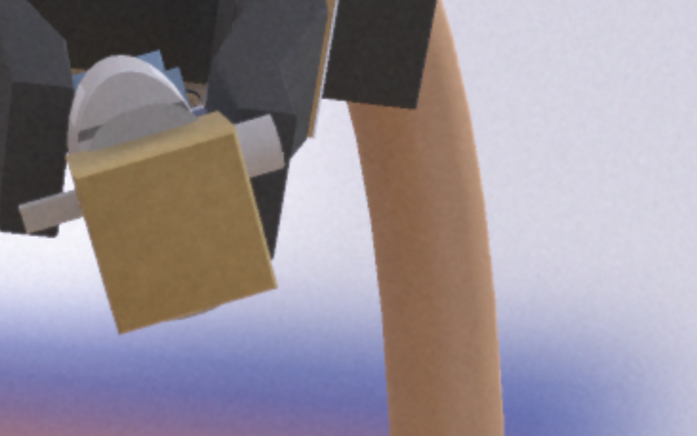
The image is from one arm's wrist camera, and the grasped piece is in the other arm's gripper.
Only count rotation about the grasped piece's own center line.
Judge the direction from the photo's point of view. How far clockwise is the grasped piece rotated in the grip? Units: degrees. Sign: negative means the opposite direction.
-22.8
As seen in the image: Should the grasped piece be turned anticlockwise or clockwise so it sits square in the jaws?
clockwise
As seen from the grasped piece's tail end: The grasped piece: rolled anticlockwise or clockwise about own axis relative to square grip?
clockwise
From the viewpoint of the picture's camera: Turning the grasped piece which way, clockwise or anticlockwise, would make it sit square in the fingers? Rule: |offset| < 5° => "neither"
clockwise
